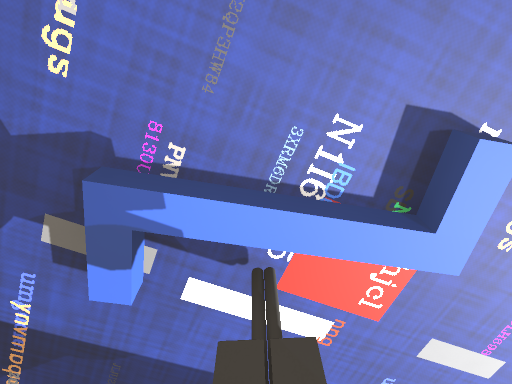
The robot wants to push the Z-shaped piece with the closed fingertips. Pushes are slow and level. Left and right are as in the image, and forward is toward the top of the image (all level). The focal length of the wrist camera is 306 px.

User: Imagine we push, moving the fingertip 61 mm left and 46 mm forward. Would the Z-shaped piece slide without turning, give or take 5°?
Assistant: No

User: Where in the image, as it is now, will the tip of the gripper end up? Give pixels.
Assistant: (120, 189)

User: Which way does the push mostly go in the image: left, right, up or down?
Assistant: left

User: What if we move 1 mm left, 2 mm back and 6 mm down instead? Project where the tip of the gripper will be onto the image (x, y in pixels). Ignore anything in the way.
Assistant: (261, 271)
